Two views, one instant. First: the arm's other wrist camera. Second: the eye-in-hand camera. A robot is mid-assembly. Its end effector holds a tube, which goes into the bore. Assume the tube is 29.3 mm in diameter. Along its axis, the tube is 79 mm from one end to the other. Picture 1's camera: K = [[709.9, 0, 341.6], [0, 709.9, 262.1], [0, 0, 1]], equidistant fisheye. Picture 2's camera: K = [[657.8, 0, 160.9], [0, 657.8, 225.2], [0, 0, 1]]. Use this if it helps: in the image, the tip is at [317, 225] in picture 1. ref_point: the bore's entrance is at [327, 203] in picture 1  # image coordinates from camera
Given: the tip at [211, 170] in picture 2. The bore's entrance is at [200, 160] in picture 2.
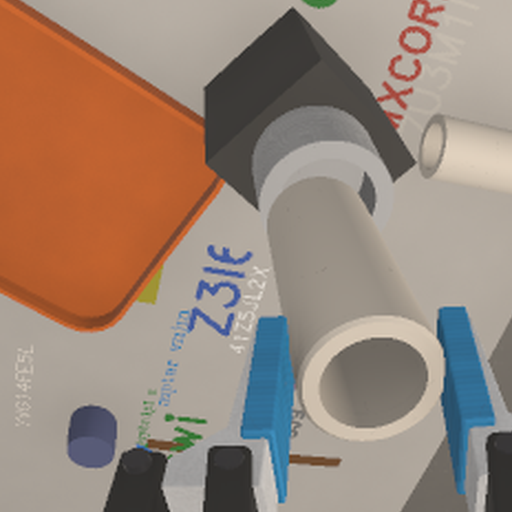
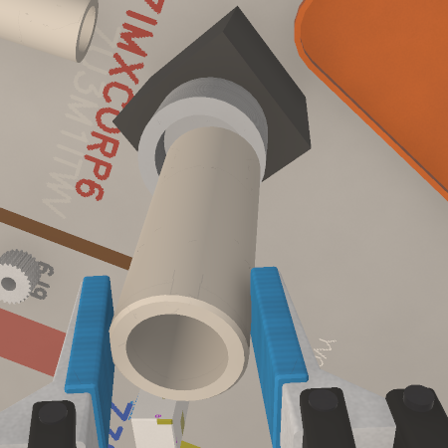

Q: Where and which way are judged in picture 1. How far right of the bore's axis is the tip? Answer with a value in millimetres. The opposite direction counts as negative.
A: -4.6
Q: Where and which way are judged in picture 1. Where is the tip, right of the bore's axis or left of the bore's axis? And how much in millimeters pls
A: 4.6 mm left
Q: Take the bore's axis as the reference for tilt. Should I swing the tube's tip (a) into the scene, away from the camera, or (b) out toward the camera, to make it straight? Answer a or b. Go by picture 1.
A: b
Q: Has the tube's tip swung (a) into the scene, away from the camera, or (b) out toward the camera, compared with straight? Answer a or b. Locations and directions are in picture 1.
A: a
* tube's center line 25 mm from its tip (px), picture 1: [330, 262]
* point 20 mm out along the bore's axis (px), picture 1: [339, 238]
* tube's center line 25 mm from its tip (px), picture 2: [203, 214]
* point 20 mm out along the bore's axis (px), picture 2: [192, 182]
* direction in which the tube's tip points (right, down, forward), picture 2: [0.15, -0.54, 0.83]
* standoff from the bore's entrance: 10.8 mm
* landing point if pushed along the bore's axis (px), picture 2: [215, 159]
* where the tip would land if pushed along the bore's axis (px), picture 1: [312, 206]
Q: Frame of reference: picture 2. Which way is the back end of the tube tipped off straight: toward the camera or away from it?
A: The back end is tipped away from the camera.
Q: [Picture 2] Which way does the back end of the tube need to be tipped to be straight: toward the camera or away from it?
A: The back end needs to be tipped toward the camera.
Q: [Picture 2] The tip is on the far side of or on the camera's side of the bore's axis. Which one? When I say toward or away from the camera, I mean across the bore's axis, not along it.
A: camera's side
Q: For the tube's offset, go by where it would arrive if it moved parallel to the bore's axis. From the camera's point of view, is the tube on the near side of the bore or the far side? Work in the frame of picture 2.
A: The near side.
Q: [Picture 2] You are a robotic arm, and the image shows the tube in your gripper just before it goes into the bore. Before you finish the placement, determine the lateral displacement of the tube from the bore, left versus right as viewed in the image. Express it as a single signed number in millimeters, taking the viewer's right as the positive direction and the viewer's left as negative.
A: +4.3 mm
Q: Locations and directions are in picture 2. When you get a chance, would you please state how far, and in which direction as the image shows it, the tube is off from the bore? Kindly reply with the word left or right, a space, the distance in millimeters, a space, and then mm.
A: right 4.3 mm
